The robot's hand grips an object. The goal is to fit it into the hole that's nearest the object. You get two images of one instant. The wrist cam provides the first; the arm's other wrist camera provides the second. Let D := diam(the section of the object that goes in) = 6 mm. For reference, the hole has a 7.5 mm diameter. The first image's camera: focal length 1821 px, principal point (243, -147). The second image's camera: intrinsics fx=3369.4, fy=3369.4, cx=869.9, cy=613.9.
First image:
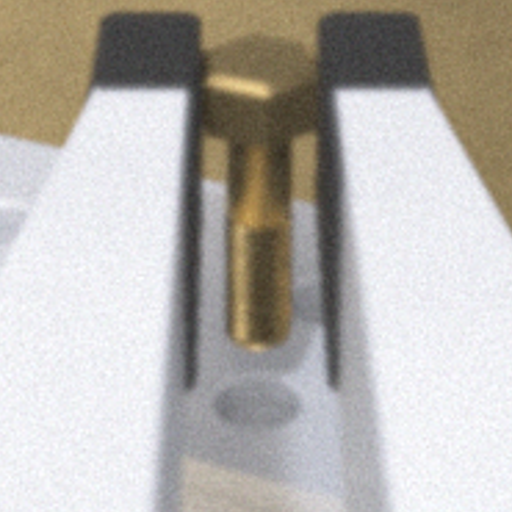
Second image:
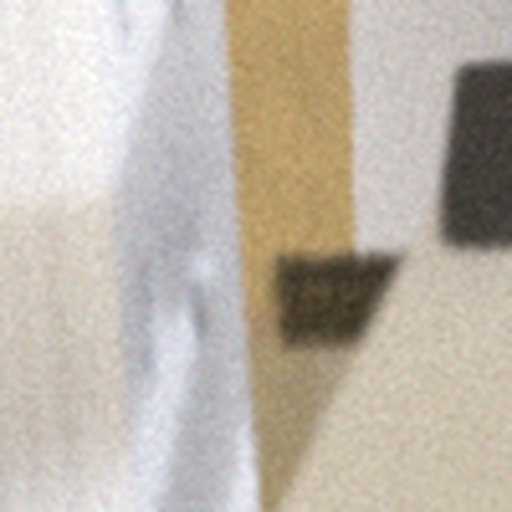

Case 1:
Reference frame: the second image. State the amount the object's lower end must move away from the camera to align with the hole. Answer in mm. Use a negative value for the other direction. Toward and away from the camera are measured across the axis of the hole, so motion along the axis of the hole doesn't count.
-0.4

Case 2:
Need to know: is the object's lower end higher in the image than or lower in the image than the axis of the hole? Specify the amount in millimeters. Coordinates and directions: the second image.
higher, 0.2 mm
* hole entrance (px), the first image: (258, 399)
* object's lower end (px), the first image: (258, 331)
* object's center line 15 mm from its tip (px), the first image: (259, 180)
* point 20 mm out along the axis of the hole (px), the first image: (258, 201)
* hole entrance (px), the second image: (151, 310)
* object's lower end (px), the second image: (276, 302)
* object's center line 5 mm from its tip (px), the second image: (368, 299)
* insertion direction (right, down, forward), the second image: [-1.00, 0.03, -0.03]
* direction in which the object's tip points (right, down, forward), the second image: [-1.00, 0.03, -0.03]
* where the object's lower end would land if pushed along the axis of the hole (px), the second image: (152, 306)
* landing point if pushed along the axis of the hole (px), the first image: (258, 396)
